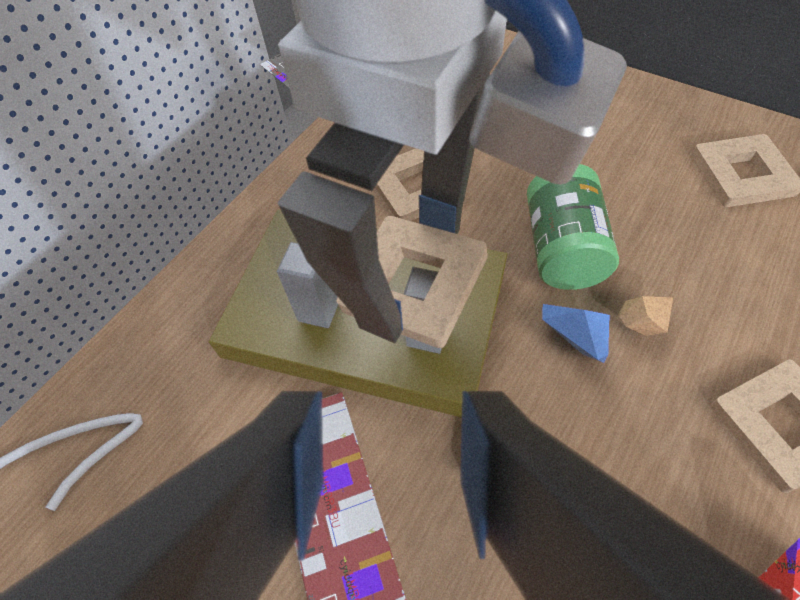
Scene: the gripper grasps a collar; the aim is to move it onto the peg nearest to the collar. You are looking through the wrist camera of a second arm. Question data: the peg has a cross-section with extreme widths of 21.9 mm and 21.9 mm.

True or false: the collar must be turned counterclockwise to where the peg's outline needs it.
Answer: True
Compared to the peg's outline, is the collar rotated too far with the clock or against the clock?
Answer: with
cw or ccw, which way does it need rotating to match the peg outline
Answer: ccw
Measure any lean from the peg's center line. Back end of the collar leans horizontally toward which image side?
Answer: Left
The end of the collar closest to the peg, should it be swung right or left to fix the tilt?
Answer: It should be swung left.
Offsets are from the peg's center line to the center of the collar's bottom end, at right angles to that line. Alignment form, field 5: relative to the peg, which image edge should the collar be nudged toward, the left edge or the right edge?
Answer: Right edge
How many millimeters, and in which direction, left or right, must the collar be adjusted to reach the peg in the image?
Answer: 6 mm, right
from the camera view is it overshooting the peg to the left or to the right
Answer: to the left
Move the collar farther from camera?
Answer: Yes
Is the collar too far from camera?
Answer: No
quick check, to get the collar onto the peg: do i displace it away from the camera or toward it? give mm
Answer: away from the camera, 3 mm
